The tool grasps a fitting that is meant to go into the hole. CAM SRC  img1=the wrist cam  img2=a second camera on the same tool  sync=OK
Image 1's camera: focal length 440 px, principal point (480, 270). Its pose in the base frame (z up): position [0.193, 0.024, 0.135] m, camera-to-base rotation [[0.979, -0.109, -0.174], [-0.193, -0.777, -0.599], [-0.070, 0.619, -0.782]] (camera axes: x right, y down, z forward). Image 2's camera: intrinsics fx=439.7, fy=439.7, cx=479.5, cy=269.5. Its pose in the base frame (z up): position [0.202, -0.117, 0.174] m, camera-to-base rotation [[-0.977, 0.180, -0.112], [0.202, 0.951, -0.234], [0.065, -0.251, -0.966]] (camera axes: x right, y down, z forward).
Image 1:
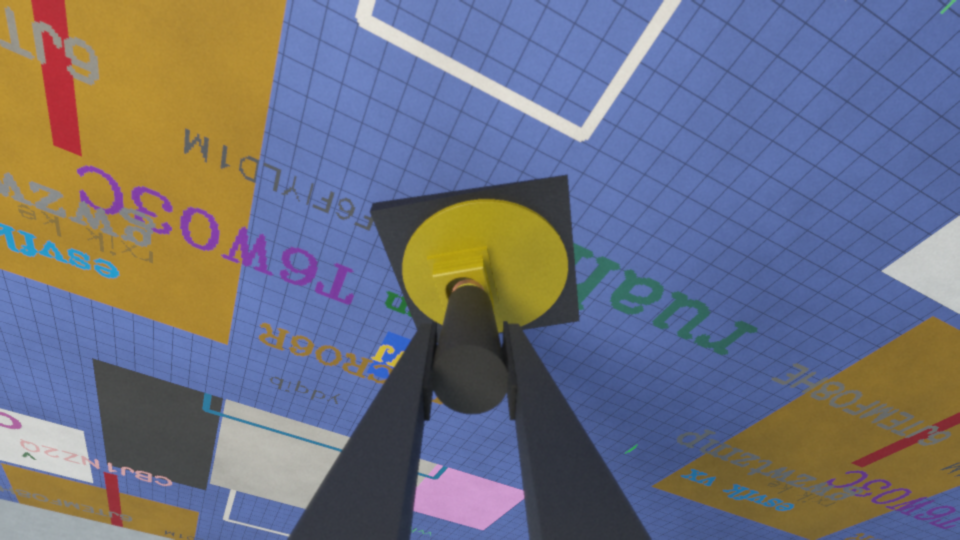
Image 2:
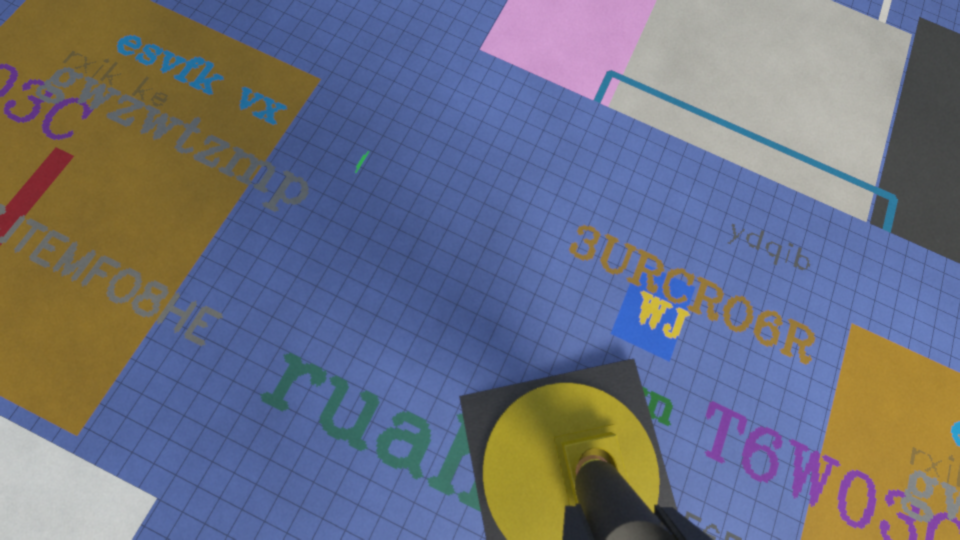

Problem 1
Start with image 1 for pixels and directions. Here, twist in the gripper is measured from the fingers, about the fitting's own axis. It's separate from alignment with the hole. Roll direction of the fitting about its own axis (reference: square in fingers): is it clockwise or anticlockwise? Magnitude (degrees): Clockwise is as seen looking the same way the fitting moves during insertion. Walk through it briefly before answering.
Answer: Across its leading end, its midline runs from (455, 301) to (484, 294)
Square in the fingers, that would run from (454, 297) to (485, 297)
So it's rolled about 15° anticlockwise
=> 15° anticlockwise

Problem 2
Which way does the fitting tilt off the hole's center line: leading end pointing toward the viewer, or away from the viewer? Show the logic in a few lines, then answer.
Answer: If it were straight, the fitting would be seen about 41° from end-on
It's seen about 28° from end-on
Its back end leans 41 - 28 = 13° toward the viewer, so its leading end points away from the viewer
=> away

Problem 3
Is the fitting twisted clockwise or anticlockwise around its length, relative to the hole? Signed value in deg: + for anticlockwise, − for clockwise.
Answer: 3

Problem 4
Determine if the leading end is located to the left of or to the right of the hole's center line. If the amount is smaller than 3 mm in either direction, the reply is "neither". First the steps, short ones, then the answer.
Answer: Leading end at (470, 297), hole at (464, 295)
Gap along the axis ≈ 1.8 mm
Pushed straight in, it lands at (470, 294)
Its miss has a component of 5.7 px to the right
Scale that way ≈ 2.74 px/mm
Offset = 5.7 / 2.74 = 2.1 mm
=> neither
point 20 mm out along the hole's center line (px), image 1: (463, 335)
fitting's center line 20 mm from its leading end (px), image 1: (470, 327)
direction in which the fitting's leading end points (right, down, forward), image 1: [-0.02, -0.42, 0.91]
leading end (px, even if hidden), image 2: (594, 477)
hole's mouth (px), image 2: (599, 474)
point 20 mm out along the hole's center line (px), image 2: (615, 489)
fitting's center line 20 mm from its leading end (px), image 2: (610, 509)
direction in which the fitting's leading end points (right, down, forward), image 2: [0.02, 0.01, 1.00]
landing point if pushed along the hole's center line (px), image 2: (593, 476)
